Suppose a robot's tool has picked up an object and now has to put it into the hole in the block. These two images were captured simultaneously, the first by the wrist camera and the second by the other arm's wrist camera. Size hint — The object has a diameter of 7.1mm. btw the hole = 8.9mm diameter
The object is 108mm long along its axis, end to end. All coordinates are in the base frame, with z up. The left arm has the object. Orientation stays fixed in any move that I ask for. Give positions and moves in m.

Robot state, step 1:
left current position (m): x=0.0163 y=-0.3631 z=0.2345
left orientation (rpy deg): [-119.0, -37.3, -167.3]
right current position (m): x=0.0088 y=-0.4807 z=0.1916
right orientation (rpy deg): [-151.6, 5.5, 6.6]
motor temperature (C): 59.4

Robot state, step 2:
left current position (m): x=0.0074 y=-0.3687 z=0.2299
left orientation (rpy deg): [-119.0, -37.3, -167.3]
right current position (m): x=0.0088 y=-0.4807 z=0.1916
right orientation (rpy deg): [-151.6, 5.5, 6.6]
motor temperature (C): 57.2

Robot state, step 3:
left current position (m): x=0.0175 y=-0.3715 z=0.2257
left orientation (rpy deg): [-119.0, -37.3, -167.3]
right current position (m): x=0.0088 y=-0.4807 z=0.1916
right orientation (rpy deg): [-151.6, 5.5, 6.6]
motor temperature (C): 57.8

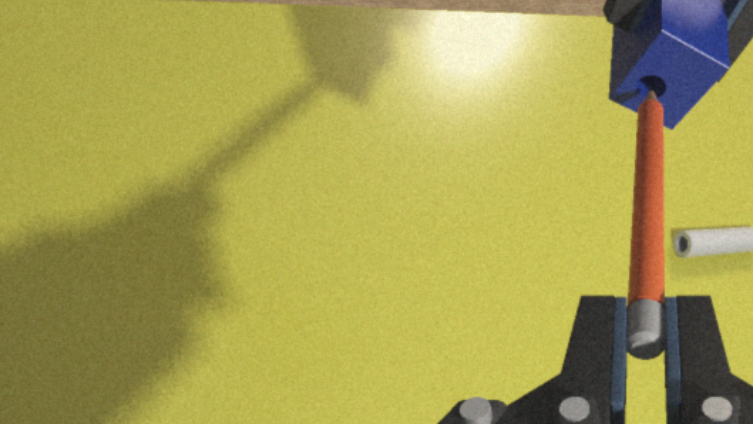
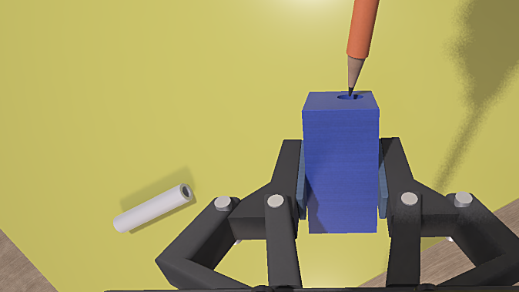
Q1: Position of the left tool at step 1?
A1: x=0.0163 y=-0.3631 z=0.2345
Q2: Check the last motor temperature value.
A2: 57.8 C
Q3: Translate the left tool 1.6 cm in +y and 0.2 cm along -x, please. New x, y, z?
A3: x=0.0155 y=-0.3555 z=0.2257
